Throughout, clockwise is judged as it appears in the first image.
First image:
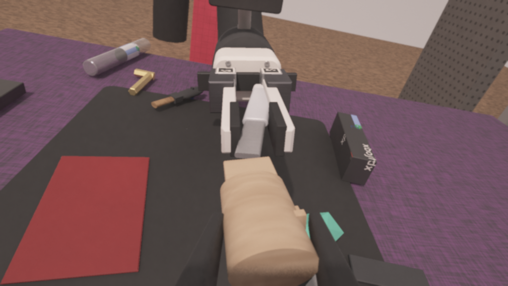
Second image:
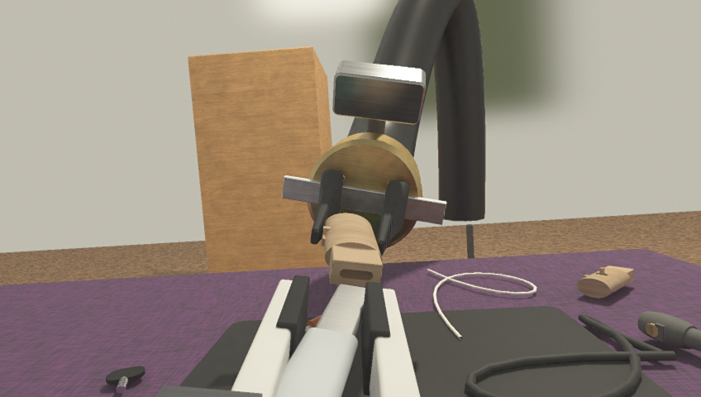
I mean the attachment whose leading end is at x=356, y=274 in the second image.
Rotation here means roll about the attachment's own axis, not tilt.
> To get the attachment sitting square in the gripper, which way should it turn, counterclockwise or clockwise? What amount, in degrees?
0°
